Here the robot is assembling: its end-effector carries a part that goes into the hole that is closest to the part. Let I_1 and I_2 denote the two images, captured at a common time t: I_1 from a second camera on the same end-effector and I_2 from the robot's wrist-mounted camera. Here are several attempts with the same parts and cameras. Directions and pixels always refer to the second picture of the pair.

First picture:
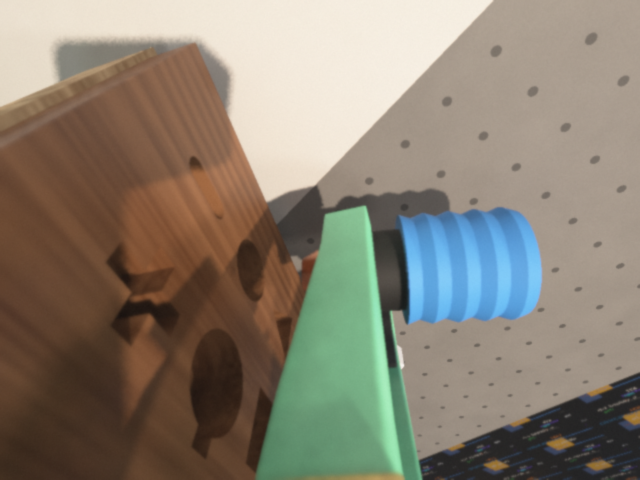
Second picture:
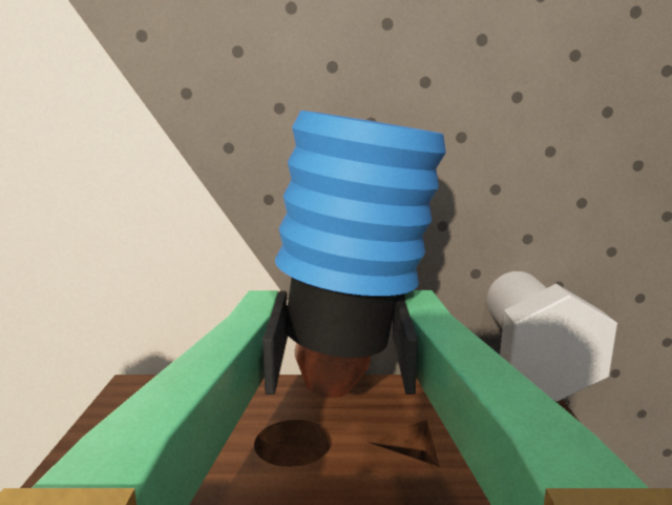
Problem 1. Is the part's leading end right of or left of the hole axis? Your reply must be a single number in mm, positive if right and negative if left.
11

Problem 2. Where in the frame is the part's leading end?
[327, 385]

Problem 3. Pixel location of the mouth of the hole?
[293, 441]

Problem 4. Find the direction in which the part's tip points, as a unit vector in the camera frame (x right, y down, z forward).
[-0.16, 0.95, 0.27]

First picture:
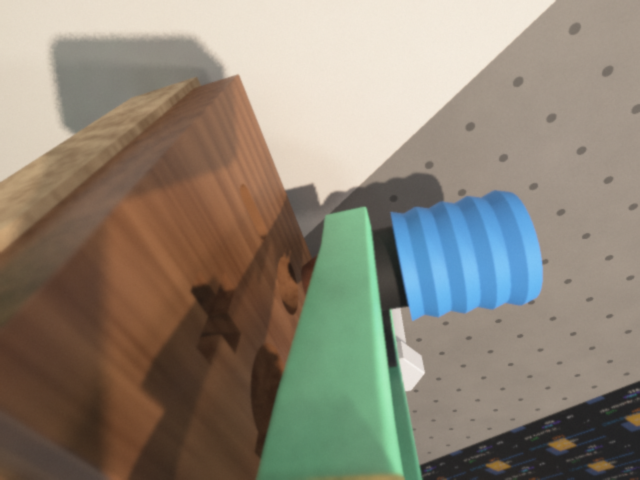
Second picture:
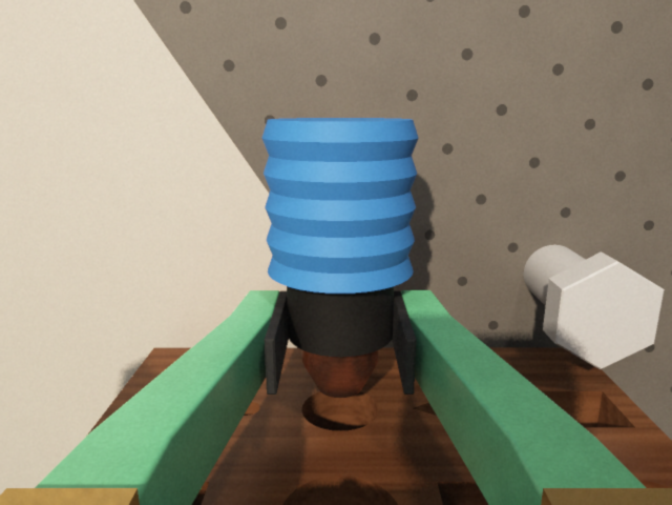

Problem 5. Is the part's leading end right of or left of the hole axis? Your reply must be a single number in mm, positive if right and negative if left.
0

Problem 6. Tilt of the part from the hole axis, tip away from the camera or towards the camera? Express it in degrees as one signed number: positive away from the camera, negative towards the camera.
0

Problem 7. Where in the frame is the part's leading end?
[340, 386]

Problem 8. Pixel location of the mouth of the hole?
[340, 408]

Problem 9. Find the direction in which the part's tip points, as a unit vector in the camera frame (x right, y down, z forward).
[0.00, 0.96, 0.28]

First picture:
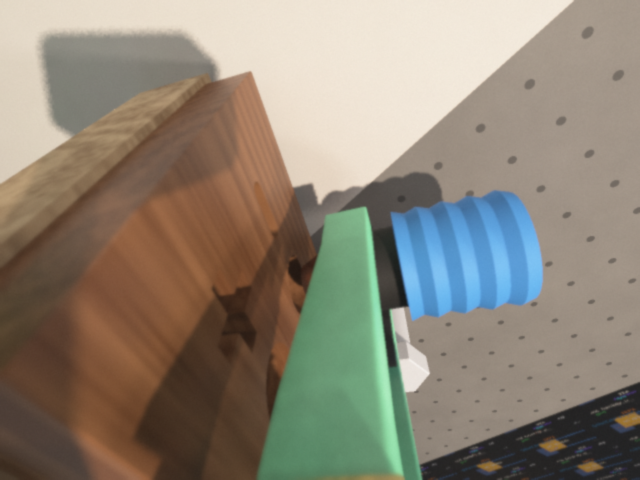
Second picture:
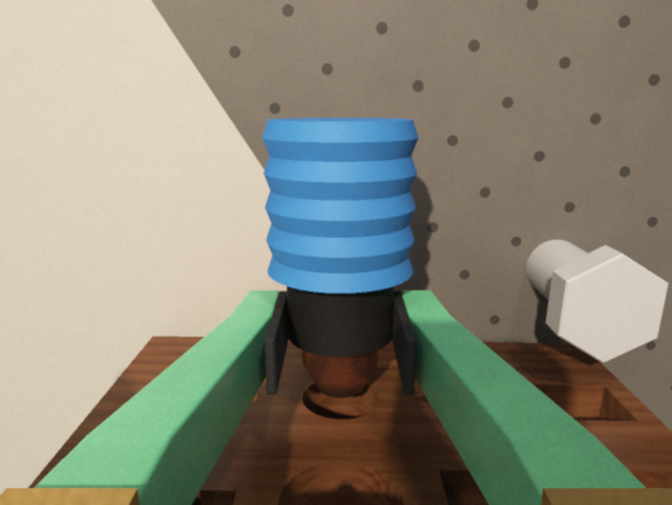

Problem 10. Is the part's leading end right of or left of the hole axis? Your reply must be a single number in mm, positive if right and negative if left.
0

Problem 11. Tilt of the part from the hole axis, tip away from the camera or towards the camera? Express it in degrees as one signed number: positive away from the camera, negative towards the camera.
0

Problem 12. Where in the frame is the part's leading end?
[340, 386]

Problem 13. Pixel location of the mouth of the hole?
[340, 397]

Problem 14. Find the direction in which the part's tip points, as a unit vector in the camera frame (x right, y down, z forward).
[0.00, 0.96, 0.28]
